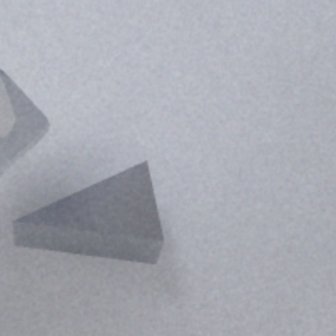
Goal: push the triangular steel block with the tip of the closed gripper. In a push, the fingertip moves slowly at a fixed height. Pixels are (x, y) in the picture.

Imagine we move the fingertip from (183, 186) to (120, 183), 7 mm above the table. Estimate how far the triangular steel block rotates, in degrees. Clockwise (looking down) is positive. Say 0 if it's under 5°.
-41
